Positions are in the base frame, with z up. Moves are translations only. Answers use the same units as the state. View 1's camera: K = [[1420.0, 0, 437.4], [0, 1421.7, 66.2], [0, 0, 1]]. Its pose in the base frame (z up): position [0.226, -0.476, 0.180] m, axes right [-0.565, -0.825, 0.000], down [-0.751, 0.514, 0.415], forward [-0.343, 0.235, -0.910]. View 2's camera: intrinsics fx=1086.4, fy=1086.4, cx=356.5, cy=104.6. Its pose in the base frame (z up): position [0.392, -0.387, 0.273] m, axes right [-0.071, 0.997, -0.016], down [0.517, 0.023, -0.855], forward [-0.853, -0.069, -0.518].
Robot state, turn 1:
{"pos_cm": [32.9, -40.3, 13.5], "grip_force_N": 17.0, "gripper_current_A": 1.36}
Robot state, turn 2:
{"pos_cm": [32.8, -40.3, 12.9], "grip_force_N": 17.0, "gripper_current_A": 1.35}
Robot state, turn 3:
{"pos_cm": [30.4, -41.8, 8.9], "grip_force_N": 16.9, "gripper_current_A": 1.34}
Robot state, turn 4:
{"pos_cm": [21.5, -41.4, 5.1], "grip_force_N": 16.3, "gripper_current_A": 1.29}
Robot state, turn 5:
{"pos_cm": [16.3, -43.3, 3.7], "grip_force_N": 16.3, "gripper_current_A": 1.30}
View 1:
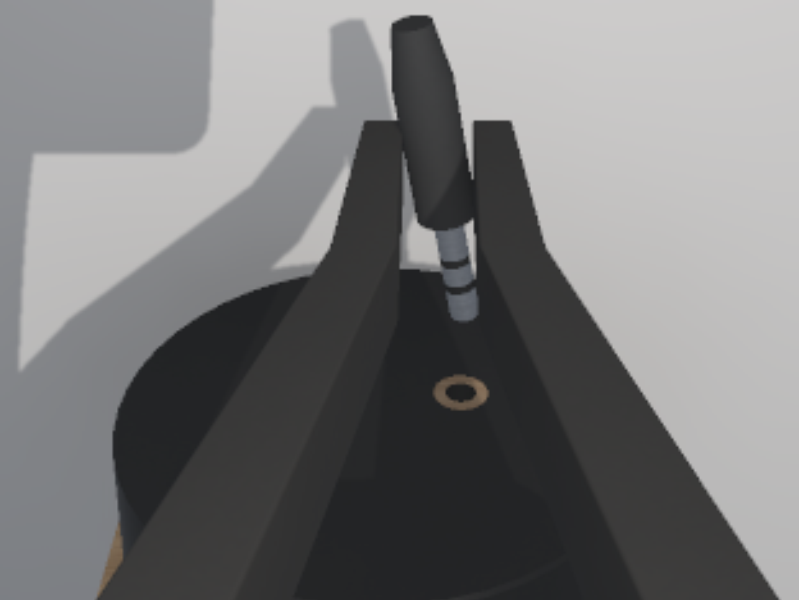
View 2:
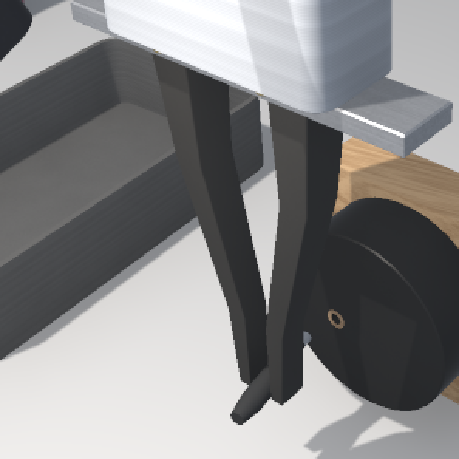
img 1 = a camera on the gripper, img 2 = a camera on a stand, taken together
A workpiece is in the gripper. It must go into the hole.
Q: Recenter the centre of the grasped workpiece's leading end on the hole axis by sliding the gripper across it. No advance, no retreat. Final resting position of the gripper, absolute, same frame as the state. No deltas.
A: [16.3, -43.3, 3.4]
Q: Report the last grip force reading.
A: 16.3 N
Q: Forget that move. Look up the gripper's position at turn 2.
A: [32.8, -40.3, 12.9]
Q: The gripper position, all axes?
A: [16.3, -43.3, 3.7]
